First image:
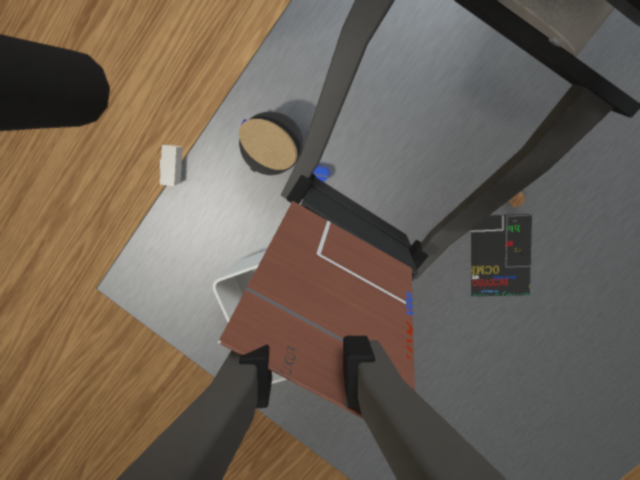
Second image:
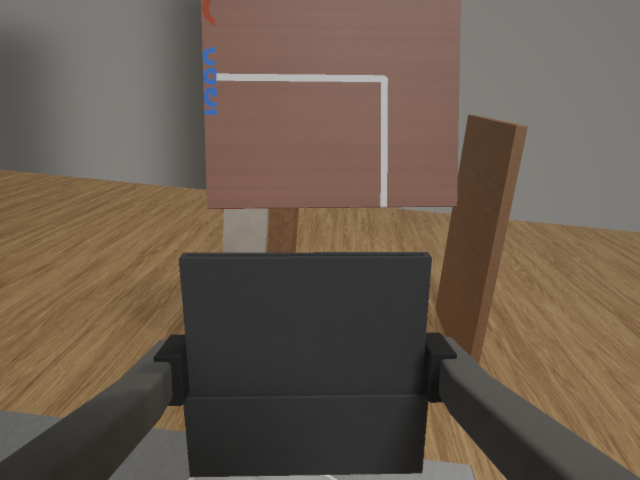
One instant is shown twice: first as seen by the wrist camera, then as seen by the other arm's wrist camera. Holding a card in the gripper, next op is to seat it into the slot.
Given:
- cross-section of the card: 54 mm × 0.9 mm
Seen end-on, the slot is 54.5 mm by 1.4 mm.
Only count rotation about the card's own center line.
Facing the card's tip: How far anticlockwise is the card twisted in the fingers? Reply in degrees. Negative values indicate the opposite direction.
28.4
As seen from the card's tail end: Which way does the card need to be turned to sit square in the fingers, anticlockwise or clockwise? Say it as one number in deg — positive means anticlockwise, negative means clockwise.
28.4
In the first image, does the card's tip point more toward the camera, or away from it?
Away
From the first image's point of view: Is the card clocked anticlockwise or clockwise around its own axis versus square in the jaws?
Clockwise
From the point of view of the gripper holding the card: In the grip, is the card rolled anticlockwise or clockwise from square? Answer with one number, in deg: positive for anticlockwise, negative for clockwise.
-28.4
